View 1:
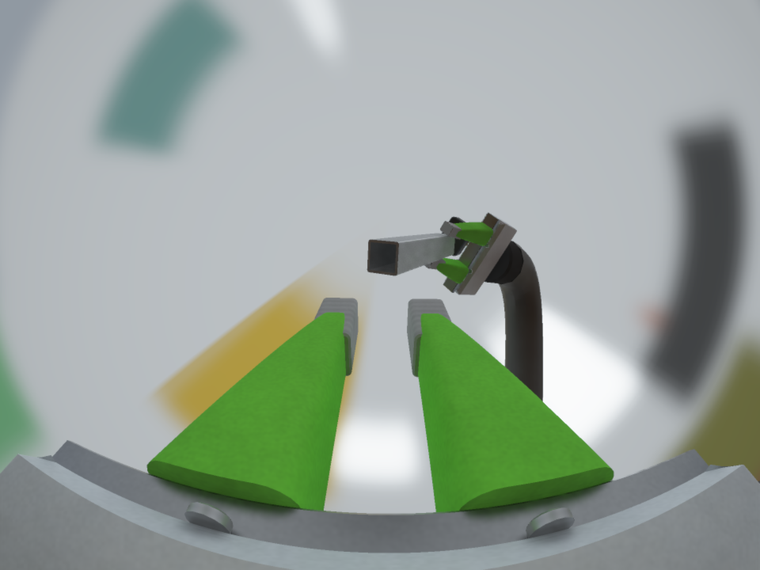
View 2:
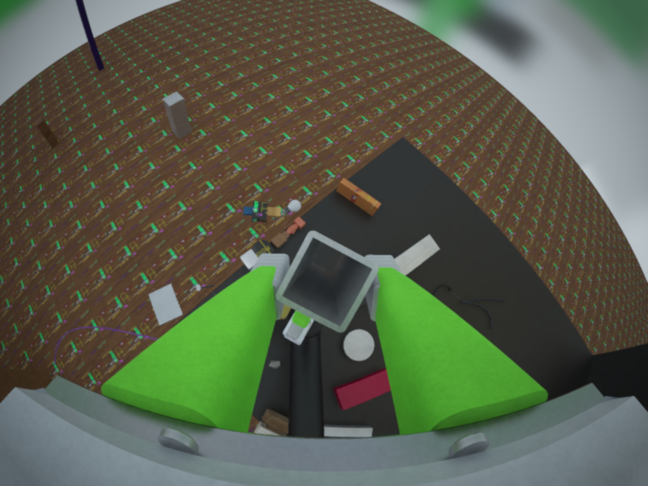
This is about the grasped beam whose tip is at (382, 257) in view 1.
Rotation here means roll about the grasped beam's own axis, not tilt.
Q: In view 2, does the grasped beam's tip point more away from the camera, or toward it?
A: away
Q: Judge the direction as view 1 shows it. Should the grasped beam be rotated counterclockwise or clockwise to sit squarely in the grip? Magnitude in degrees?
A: clockwise, 27°
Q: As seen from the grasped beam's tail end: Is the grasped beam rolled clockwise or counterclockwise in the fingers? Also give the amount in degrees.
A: clockwise, 27°
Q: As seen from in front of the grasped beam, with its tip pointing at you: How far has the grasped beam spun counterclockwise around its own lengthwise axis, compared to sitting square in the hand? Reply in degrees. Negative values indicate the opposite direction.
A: 27
